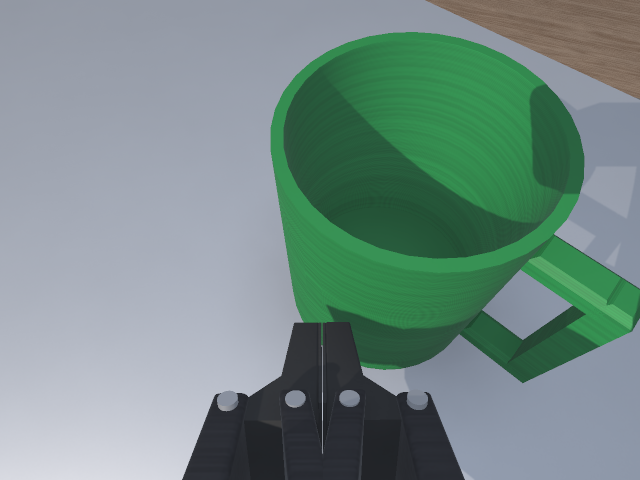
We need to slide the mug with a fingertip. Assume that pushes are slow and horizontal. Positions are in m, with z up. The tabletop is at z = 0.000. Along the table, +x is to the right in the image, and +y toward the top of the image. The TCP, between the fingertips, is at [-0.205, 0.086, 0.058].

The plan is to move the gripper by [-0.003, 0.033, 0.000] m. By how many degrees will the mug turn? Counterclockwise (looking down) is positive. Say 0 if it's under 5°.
-24
